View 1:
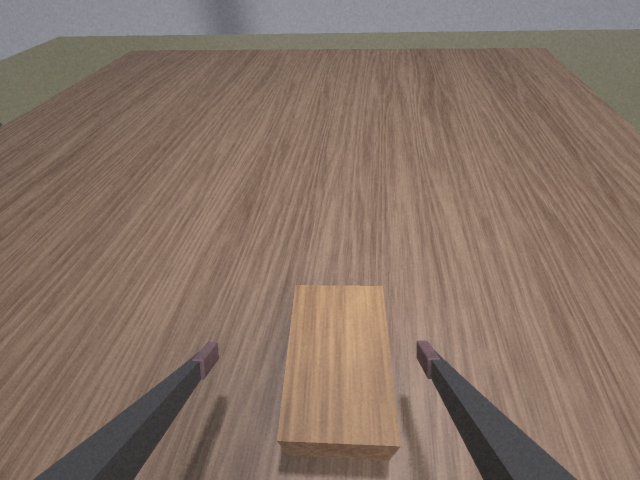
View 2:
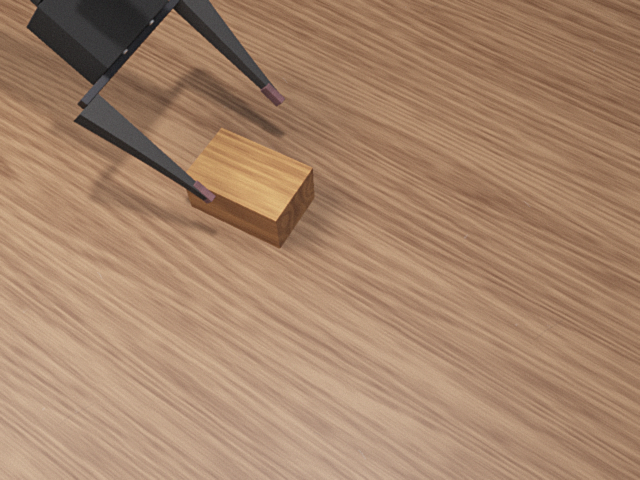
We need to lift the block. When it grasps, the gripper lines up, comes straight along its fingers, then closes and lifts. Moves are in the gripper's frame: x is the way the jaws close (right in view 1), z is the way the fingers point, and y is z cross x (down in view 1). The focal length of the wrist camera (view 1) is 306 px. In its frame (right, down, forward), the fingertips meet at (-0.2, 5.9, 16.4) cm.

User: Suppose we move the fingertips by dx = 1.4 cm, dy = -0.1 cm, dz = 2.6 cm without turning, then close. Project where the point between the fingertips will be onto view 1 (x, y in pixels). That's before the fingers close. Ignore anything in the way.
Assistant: (341, 328)

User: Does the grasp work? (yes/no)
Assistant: yes
